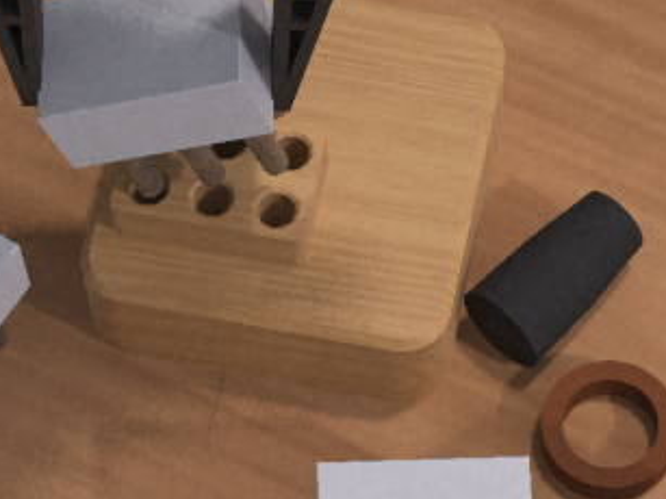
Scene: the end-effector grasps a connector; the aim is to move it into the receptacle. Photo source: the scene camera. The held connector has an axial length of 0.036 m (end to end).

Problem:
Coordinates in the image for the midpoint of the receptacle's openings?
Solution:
(219, 168)
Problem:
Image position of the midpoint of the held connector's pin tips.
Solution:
(214, 147)
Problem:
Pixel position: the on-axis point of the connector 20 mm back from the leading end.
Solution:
(174, 89)
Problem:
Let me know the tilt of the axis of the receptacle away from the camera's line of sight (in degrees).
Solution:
28.4
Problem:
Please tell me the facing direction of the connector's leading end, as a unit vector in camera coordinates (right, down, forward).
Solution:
[0.31, 0.45, 0.84]
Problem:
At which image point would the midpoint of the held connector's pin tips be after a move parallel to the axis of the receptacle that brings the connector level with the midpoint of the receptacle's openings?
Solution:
(216, 162)
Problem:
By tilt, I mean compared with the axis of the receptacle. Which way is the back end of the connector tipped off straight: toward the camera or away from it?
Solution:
The back end is tipped away from the camera.
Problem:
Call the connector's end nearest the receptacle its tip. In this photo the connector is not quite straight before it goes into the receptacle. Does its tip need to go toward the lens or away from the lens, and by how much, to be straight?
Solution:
Away from the lens, 6.0°
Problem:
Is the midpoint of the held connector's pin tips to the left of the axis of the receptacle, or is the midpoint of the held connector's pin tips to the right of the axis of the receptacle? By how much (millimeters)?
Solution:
0.3 mm left
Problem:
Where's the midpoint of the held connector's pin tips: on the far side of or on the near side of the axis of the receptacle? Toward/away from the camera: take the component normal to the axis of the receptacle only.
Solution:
far side
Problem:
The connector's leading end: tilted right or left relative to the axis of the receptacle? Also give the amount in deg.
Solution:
16.6 degrees right
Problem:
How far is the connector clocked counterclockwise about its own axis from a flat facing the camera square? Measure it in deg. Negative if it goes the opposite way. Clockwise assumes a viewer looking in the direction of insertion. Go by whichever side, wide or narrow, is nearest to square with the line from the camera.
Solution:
-30.1
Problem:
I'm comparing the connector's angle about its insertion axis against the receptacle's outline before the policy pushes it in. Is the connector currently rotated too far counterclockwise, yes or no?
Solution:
Yes.
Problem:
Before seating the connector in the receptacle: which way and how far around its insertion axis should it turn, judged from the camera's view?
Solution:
clockwise 12.5°
